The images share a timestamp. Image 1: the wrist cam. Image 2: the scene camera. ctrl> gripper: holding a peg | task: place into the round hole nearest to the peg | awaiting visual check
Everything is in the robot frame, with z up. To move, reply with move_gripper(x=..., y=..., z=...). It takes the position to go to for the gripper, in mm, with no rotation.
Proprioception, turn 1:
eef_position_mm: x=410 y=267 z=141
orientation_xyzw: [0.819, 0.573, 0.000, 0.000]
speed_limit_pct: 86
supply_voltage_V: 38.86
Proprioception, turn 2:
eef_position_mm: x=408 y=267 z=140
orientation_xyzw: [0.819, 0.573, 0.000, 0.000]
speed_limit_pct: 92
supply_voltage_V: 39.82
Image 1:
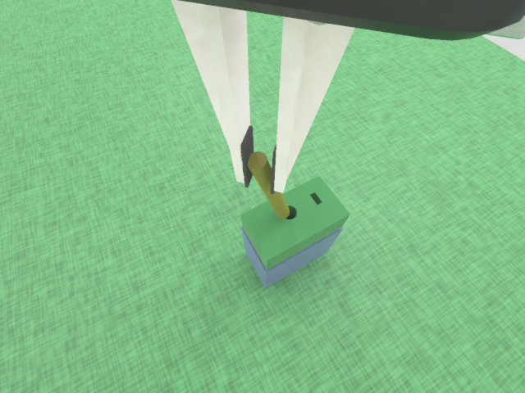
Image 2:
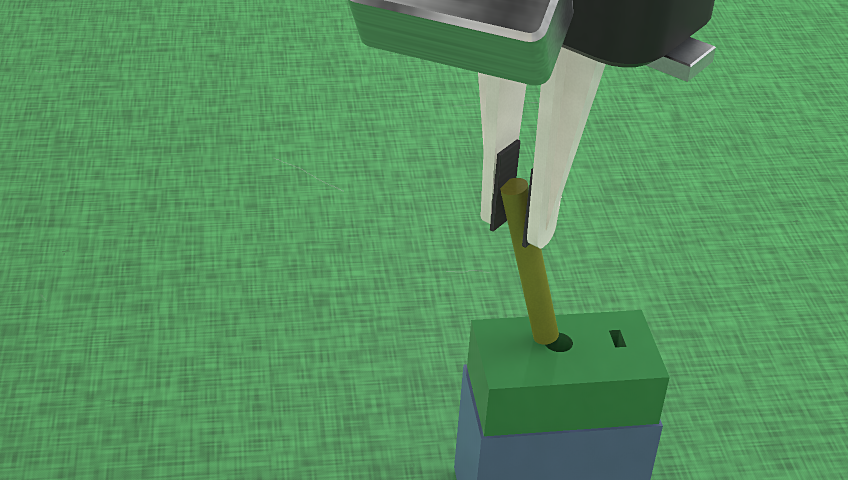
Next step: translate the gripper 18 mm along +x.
move_gripper(x=426, y=267, z=140)
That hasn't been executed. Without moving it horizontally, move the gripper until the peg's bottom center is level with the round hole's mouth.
move_gripper(x=408, y=267, z=137)
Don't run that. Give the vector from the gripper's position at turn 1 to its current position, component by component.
x=-2 y=0 z=-1
